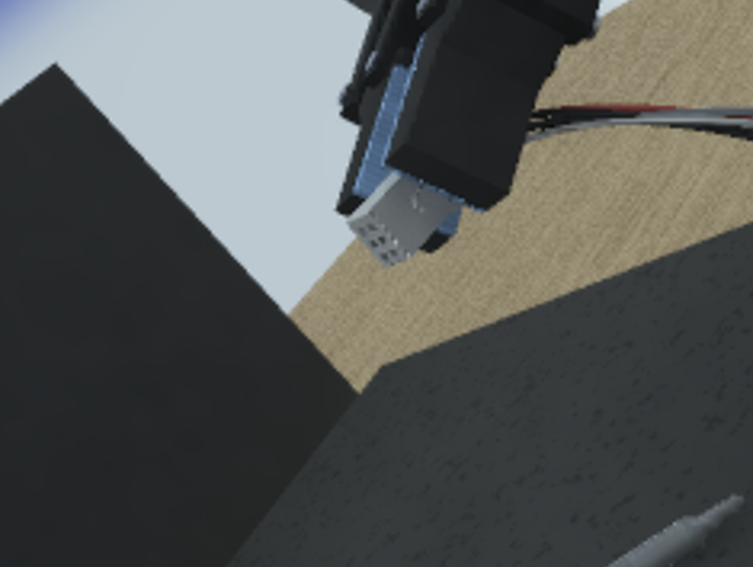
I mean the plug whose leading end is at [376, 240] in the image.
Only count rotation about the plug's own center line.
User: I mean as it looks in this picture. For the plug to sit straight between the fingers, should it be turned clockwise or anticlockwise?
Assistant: Anticlockwise
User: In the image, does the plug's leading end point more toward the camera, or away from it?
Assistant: Toward
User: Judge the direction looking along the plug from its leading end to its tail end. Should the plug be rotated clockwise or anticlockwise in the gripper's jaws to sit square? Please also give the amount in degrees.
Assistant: 9° anticlockwise
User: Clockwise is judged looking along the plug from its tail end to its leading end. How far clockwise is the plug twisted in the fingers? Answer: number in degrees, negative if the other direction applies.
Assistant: -9
